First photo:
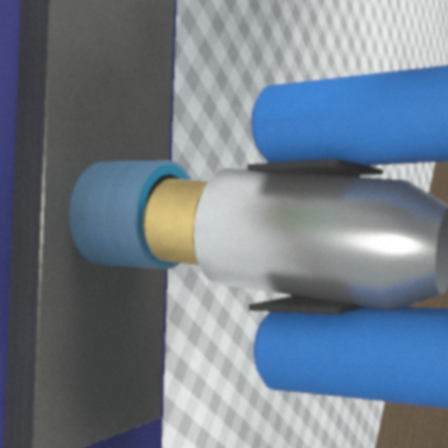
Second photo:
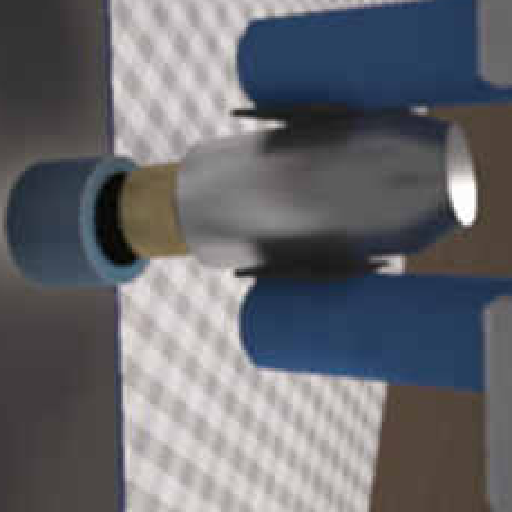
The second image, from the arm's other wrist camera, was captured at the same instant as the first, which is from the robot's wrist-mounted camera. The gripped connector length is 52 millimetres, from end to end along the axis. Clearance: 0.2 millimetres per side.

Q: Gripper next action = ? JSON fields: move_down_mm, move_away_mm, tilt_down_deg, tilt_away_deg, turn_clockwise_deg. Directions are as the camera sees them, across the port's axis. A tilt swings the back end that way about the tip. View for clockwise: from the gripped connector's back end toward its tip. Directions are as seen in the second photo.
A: {"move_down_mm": 0.8, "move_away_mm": -3.4, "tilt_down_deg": 4, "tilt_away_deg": 0, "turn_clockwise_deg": 0}
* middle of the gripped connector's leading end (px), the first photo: [160, 218]
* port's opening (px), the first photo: [168, 214]
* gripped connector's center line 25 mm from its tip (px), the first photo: [283, 232]
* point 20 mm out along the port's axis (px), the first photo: [263, 217]
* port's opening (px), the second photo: [123, 219]
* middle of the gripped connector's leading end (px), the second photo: [138, 213]
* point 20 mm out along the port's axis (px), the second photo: [234, 215]
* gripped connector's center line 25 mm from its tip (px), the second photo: [276, 196]
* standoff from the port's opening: 0.5 mm
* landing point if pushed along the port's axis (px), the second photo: [135, 214]
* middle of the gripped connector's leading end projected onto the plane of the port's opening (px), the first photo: [158, 218]
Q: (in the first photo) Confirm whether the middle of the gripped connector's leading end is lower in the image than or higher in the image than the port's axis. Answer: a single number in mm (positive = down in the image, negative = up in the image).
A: +0.8
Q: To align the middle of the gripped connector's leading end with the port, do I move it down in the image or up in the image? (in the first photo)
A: up
